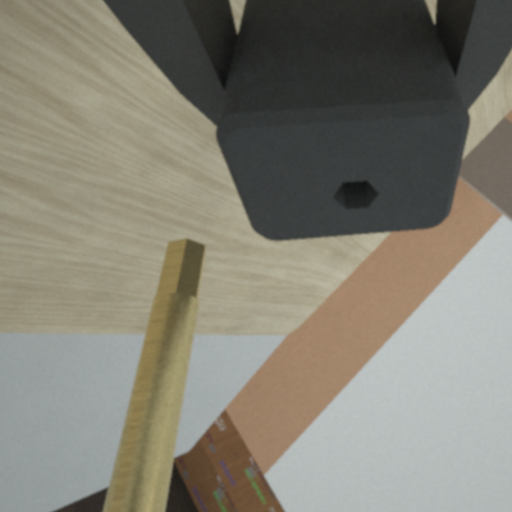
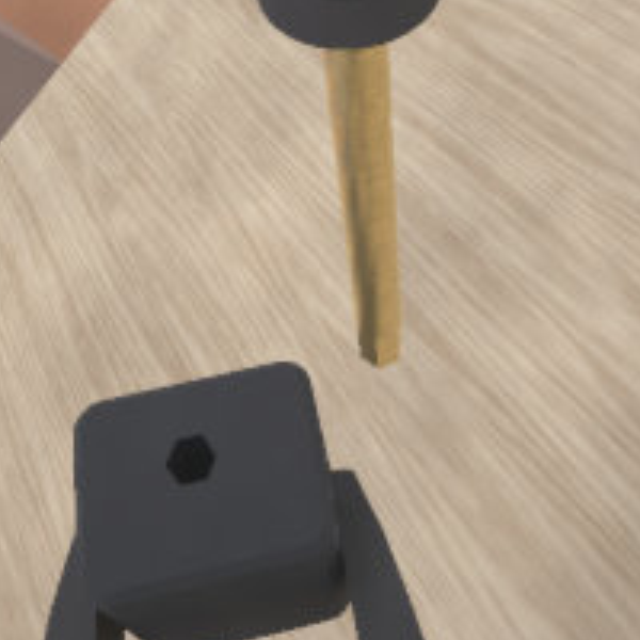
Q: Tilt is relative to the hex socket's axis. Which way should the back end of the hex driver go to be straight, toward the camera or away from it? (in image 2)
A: Toward the camera, by 3°.
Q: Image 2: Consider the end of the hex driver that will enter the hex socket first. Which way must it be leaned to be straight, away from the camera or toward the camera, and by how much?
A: Away from the camera, 3°
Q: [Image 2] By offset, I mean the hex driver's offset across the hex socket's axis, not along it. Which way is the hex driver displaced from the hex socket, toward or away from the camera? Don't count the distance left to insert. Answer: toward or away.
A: away
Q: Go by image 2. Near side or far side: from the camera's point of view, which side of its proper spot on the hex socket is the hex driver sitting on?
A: Far side
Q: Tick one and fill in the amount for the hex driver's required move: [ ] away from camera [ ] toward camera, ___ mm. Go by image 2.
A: Toward camera, 6.1 mm
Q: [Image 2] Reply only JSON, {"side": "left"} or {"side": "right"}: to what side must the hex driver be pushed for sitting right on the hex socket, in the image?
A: {"side": "left"}
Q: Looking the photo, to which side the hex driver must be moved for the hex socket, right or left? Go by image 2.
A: Left
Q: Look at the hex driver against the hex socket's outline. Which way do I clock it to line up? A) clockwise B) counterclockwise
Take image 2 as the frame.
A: A
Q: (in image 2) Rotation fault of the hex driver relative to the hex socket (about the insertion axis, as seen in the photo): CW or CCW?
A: CCW
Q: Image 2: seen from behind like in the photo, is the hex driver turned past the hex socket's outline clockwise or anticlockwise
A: anticlockwise
